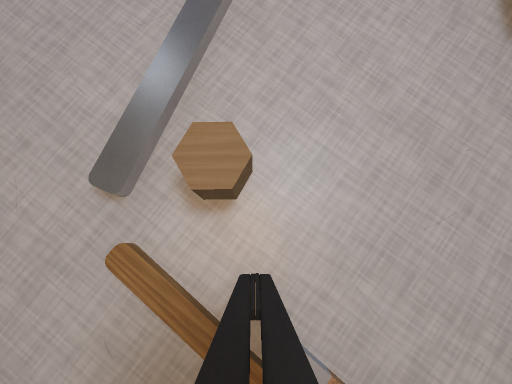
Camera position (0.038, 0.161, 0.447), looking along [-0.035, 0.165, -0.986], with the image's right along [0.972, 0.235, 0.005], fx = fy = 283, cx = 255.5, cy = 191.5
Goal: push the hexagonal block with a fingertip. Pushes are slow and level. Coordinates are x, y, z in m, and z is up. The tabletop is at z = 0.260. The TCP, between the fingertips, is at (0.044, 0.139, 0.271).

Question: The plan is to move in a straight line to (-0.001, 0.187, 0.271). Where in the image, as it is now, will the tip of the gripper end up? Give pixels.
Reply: (203, 185)

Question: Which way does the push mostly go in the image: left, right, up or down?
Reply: up

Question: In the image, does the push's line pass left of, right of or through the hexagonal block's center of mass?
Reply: Left of it

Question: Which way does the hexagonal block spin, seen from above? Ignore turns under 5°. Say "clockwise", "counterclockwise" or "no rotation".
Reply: clockwise

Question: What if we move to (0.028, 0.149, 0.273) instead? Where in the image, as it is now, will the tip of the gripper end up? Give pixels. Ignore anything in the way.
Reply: (232, 255)

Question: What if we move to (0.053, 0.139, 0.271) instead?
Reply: (269, 281)
